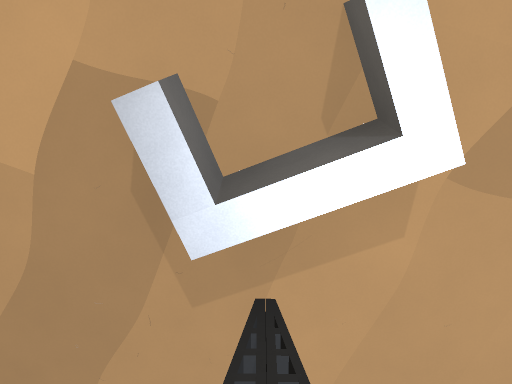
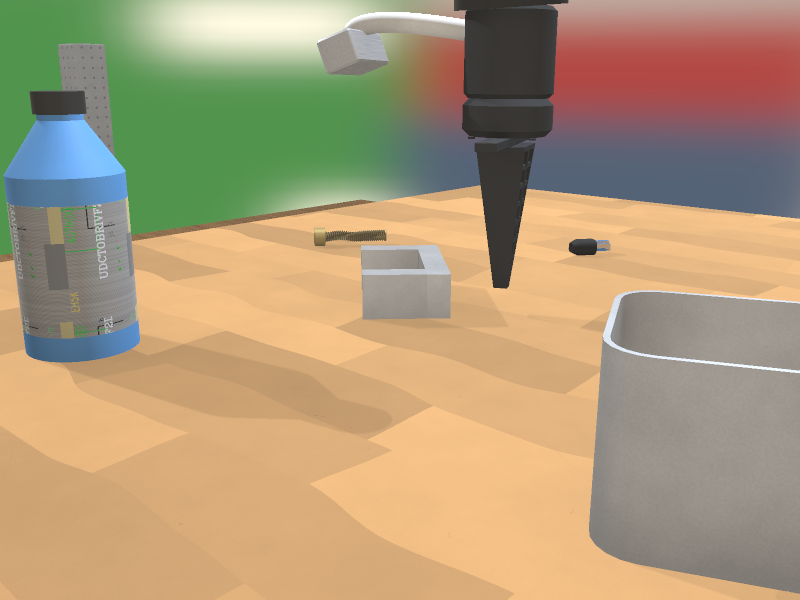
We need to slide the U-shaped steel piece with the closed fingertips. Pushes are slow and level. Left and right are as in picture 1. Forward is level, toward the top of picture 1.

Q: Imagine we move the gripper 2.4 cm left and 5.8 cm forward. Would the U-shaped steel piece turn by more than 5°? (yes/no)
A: yes

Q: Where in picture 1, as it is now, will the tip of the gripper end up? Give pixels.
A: [202, 176]

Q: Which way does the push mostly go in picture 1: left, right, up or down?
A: up

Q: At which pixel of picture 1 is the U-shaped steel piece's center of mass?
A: [296, 143]

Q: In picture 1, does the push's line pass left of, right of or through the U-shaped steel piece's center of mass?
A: Left of it

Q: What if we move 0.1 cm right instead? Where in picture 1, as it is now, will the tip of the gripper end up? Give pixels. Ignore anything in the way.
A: [267, 308]

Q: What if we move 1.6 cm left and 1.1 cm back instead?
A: [226, 329]
